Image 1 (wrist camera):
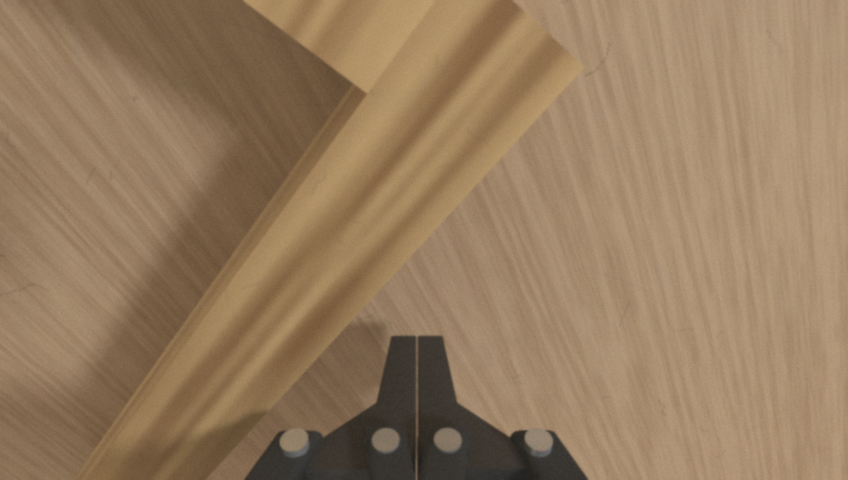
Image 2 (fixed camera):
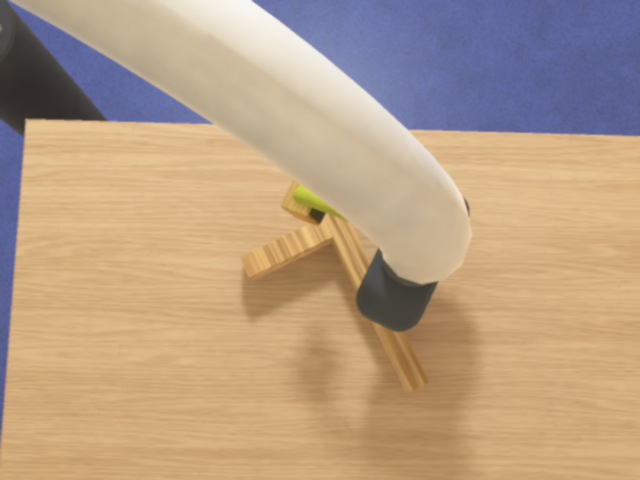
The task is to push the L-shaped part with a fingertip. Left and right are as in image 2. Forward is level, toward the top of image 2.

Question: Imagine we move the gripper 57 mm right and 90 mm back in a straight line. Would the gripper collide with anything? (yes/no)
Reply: no
